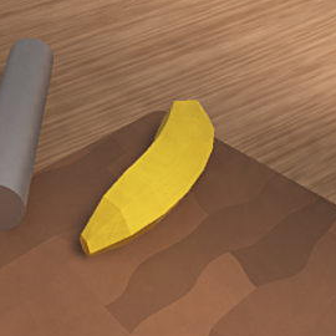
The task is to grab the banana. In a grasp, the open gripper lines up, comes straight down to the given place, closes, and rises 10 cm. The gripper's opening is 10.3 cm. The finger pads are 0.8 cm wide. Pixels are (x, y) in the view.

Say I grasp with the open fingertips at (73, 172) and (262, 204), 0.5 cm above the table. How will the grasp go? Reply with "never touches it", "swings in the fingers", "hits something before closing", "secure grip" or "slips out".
secure grip
